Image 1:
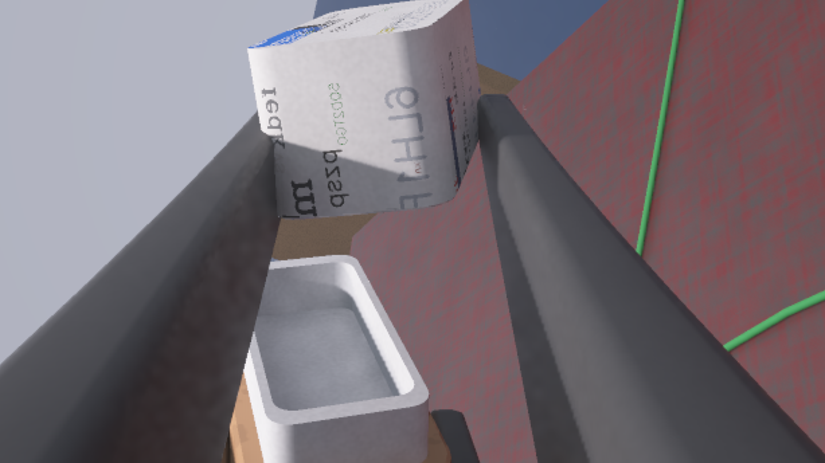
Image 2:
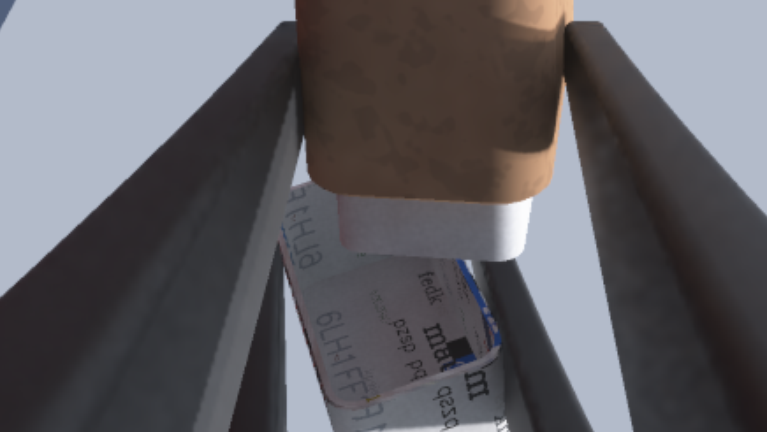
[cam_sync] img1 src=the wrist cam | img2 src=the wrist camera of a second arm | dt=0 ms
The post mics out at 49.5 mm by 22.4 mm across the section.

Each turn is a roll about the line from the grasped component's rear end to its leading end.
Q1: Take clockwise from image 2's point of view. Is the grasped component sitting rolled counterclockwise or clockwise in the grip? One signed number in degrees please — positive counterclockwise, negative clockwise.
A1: 10

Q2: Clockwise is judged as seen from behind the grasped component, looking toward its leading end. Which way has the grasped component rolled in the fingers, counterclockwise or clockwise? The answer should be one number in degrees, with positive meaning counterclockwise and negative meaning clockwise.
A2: -10

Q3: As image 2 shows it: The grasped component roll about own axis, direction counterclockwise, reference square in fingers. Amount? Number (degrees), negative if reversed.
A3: 10

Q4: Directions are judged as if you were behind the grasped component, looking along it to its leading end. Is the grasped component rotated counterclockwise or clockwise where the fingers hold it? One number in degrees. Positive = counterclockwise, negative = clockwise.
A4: -10
